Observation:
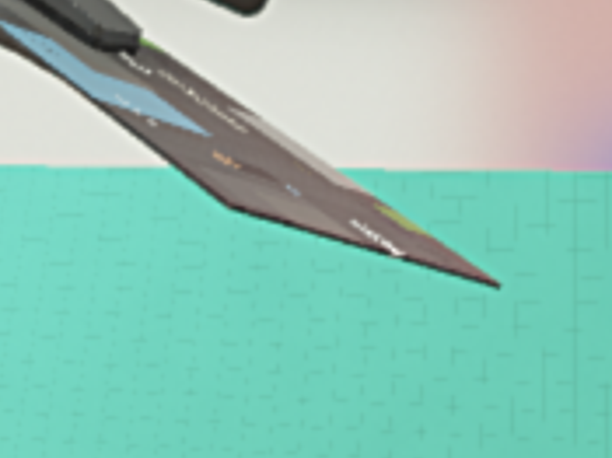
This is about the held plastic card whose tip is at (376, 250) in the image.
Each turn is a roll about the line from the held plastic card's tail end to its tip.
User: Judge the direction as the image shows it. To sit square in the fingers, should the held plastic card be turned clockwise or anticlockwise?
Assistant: anticlockwise

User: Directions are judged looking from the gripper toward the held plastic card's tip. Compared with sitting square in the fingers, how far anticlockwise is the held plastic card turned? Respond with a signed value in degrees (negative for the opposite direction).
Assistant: 6

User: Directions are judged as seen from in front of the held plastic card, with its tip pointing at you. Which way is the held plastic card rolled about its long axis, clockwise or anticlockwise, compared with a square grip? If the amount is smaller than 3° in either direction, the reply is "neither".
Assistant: clockwise
